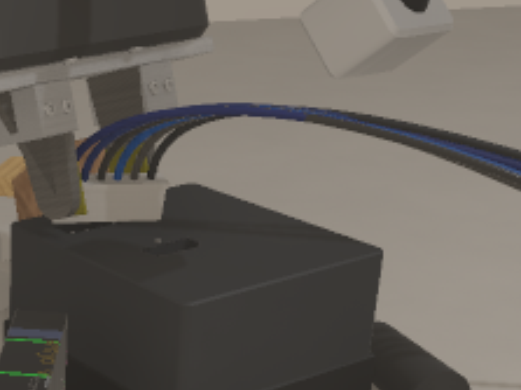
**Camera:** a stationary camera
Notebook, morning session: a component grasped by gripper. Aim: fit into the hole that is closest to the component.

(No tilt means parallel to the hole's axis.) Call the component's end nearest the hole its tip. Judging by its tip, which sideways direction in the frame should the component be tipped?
Right
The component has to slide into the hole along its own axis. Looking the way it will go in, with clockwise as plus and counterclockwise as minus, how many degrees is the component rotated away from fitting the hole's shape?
+20°
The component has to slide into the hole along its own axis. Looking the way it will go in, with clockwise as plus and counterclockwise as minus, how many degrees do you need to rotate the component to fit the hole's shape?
-20°
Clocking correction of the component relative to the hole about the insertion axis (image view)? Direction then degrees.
CCW 20 deg
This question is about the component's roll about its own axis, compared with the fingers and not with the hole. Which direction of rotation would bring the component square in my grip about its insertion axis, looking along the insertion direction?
Counterclockwise
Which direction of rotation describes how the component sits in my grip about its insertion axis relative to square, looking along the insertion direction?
Clockwise
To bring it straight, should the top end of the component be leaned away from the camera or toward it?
Lean it 6 degrees away from the camera.
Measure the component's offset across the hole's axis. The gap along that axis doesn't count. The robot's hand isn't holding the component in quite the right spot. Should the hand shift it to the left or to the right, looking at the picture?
It should shift it to the right.
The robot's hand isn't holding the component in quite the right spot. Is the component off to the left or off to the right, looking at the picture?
It's off to the left.
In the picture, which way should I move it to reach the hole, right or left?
right
